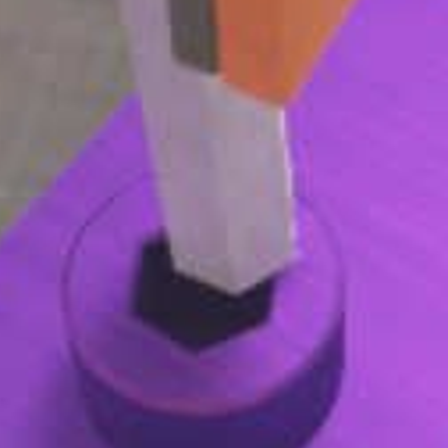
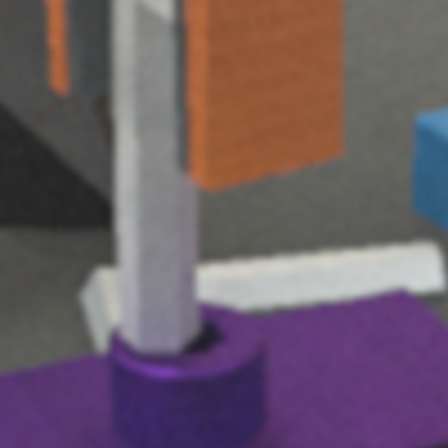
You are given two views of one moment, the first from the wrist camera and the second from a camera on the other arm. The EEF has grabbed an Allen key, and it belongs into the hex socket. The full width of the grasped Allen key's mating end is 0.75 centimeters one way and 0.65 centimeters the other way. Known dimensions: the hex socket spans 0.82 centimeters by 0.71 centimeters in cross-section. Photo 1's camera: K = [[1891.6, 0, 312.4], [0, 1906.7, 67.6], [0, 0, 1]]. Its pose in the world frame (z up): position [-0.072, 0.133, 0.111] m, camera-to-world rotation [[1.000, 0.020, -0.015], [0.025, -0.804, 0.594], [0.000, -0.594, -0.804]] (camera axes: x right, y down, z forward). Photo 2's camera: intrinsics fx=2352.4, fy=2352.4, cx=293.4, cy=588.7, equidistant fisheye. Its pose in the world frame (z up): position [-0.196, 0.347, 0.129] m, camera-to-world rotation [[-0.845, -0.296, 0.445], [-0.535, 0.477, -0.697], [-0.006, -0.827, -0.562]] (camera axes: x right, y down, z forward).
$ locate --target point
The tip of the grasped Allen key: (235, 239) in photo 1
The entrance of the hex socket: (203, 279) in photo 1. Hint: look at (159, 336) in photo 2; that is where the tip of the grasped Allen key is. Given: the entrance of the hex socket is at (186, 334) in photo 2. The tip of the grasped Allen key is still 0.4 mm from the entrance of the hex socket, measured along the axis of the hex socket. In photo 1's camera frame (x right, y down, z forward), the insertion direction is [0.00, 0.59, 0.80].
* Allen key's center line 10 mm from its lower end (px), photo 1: (218, 128)
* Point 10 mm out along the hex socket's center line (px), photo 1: (193, 176)
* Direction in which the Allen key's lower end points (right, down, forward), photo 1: [0.05, 0.62, 0.78]
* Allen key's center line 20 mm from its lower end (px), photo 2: (157, 151)
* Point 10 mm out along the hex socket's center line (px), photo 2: (183, 241)
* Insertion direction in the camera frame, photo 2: [0.01, 0.83, 0.56]
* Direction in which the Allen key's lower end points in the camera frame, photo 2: [-0.02, 0.79, 0.61]
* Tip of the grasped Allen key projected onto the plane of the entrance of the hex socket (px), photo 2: (159, 340)
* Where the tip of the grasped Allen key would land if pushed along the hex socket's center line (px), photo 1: (235, 242)
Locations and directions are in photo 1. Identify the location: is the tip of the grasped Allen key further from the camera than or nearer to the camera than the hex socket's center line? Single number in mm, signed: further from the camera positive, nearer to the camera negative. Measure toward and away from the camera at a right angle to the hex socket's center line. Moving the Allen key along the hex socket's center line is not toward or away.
2.1
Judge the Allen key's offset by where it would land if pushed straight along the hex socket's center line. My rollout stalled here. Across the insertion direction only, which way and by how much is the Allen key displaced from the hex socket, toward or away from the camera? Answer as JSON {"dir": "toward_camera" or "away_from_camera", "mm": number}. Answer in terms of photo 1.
{"dir": "away_from_camera", "mm": 2.1}
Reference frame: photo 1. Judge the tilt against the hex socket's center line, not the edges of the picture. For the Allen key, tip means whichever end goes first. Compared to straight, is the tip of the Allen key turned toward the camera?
Yes
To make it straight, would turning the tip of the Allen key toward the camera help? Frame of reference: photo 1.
No
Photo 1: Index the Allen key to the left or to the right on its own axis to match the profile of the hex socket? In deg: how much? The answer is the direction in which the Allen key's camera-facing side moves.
7.9 degrees left
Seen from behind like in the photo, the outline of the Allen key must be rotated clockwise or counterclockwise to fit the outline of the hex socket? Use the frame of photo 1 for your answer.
clockwise
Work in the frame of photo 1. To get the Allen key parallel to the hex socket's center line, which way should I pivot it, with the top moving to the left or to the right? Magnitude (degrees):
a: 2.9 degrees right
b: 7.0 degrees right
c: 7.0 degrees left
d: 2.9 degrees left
a
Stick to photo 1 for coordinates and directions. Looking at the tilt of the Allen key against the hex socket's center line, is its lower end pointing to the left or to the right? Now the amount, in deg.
2.9 degrees right
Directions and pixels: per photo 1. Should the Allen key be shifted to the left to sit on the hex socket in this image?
Yes
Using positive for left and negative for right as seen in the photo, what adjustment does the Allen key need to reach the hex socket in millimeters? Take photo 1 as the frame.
+1.9 mm
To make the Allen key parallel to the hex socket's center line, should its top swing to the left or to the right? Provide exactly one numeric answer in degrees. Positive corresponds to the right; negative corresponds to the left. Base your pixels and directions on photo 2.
-1.3
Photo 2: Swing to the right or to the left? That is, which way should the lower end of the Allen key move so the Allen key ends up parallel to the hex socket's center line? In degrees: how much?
1.3 degrees right
